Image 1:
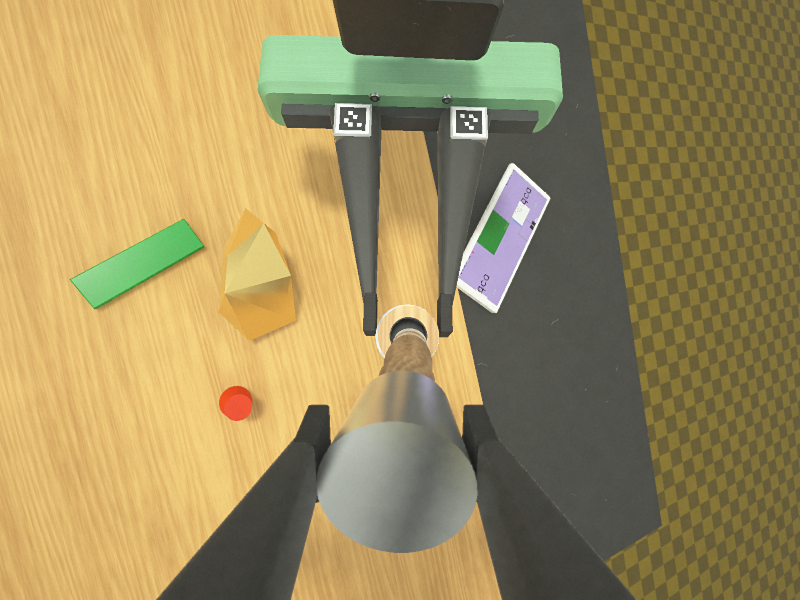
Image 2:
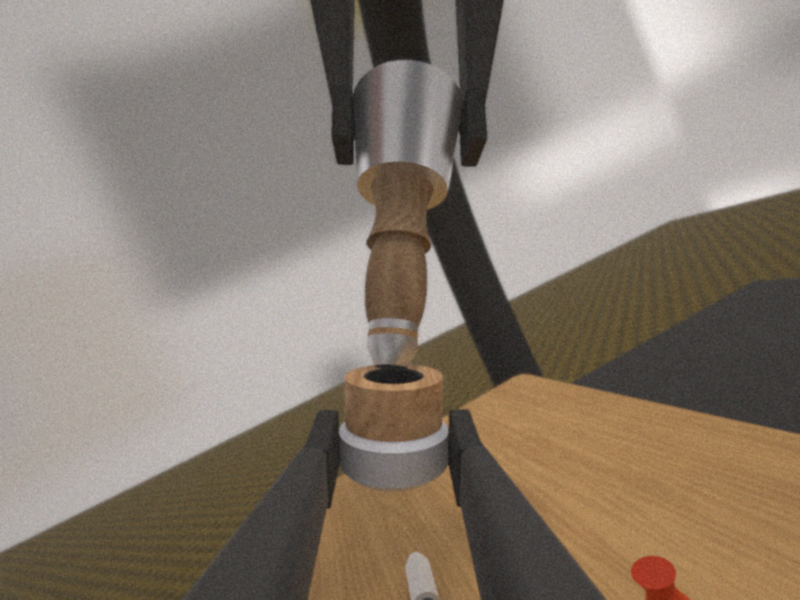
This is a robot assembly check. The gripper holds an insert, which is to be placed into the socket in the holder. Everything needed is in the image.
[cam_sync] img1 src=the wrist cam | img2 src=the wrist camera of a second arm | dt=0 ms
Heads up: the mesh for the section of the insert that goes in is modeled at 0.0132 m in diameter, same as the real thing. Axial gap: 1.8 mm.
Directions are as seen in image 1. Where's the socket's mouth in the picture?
(408, 335)
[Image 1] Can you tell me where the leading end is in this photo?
(410, 339)
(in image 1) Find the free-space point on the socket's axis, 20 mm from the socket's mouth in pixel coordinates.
(410, 335)
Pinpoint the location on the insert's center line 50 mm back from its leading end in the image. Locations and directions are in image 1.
(403, 408)
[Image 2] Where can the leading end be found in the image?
(390, 367)
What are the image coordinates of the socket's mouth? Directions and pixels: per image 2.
(393, 375)
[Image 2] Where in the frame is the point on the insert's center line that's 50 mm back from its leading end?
(401, 196)
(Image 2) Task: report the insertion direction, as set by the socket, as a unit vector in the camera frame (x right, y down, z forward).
[0.00, 1.00, 0.10]
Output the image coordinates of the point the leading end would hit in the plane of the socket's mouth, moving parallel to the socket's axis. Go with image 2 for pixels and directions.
(390, 374)
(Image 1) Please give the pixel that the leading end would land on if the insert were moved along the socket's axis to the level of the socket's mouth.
(410, 339)
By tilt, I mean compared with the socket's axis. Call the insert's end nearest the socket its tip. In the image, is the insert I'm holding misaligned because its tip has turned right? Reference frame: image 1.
Yes
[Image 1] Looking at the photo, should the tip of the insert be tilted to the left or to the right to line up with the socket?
To the left.
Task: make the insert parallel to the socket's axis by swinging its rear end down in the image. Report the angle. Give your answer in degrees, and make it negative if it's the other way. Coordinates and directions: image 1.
-23
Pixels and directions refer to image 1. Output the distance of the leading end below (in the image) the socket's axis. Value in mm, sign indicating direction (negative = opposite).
1.4
